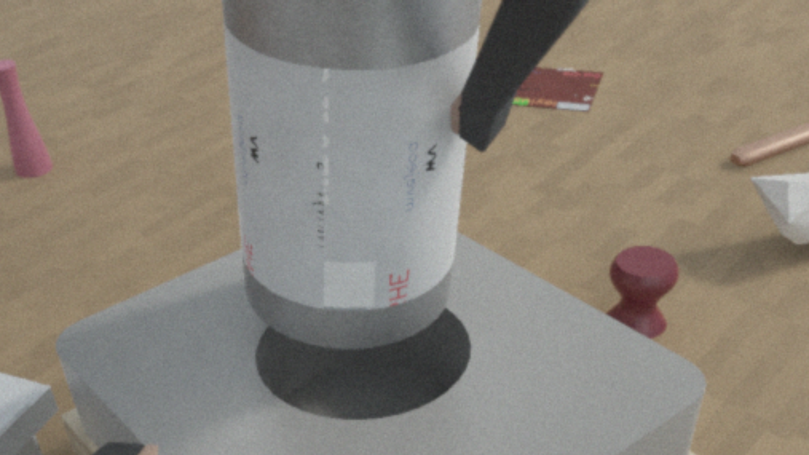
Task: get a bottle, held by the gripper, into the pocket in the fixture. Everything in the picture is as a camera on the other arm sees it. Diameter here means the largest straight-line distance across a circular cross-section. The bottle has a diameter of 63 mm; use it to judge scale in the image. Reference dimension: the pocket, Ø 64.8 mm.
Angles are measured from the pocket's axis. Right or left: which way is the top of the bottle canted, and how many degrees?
Right, 4 degrees
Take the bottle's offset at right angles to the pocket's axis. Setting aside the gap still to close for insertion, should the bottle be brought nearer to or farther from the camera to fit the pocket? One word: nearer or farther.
nearer
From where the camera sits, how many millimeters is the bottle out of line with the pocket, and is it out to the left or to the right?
3 mm, to the left
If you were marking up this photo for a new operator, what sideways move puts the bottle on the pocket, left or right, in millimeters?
Right, 3 mm
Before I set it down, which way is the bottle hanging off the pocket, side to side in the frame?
Left
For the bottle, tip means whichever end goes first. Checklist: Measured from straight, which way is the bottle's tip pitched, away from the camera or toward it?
The tip is pitched 3° away from the camera.
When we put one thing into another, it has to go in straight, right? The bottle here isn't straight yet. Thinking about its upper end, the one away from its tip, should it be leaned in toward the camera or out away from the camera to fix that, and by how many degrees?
Out away from the camera, 3 degrees.
